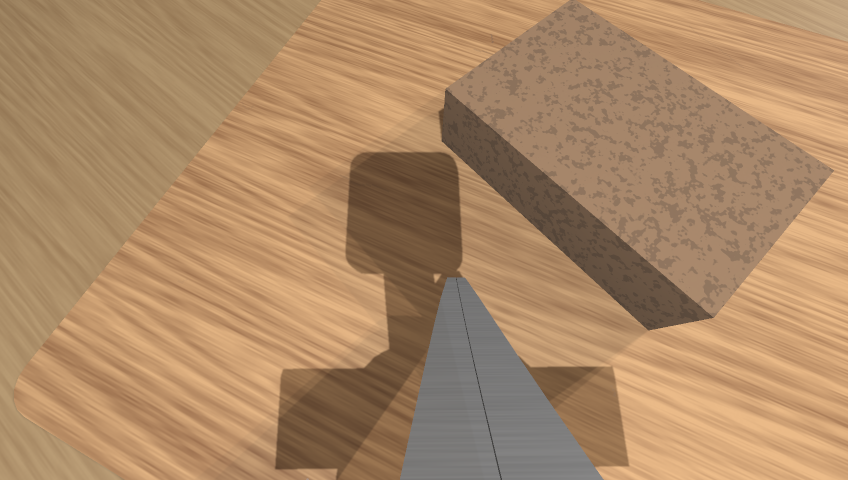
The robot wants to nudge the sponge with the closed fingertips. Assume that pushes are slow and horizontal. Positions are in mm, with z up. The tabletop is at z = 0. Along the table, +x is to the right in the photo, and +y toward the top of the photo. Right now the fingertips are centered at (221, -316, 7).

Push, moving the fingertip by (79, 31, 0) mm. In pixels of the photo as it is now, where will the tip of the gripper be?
(676, 205)

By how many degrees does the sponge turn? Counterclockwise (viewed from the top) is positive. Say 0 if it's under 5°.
36

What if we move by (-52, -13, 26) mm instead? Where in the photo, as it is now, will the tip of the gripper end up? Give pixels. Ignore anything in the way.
(245, 324)
